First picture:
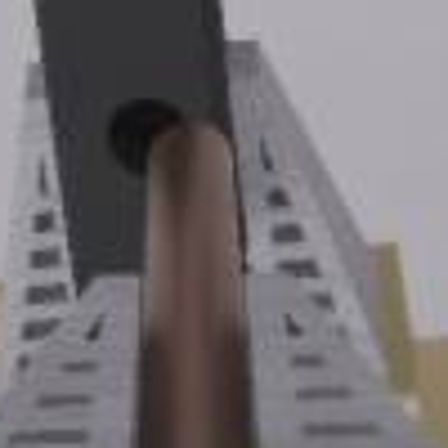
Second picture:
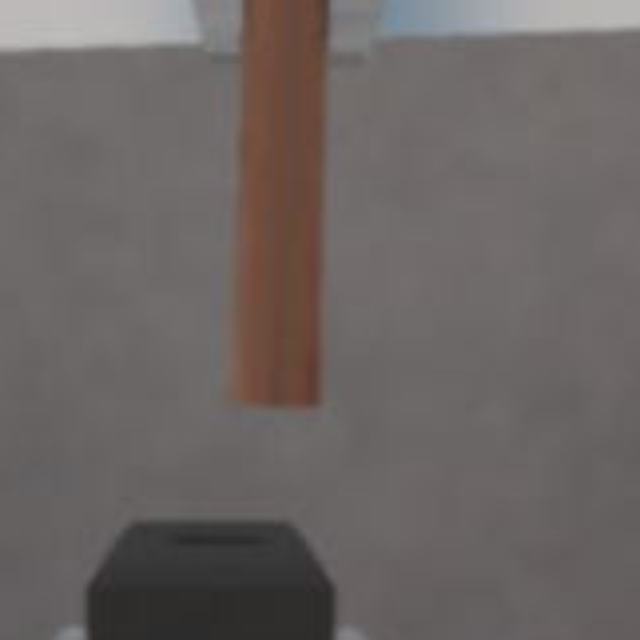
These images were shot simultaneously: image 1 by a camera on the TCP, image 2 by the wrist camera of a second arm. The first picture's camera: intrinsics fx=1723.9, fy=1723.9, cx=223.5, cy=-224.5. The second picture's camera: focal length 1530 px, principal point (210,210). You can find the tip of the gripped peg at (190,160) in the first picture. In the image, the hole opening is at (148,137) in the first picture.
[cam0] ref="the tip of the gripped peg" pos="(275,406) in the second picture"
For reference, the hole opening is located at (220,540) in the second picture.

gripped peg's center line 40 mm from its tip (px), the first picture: (194,392)
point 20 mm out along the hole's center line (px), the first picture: (137,226)
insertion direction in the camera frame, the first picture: [0.01, -0.21, 0.98]
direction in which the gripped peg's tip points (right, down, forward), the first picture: [-0.03, -0.22, 0.98]
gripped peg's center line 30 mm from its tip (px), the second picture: (284,80)
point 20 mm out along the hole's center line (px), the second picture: (220,313)
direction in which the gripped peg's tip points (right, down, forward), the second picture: [-0.03, 0.99, -0.11]
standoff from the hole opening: 11.8 mm
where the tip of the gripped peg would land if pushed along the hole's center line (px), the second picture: (276,538)
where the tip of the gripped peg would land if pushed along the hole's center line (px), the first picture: (193,112)
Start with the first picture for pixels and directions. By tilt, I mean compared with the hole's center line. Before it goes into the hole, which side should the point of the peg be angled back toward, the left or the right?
It should be angled back toward the right.
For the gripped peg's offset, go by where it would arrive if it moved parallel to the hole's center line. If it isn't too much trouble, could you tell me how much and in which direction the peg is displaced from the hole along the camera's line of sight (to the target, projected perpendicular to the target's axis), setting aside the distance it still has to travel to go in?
3.2 mm toward the camera
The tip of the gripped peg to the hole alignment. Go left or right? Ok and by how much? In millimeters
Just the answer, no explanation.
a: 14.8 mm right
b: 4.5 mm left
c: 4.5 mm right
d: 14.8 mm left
b
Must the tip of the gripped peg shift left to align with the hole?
yes
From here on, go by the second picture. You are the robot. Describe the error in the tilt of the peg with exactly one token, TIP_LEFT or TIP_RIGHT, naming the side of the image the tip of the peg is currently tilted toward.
TIP_LEFT
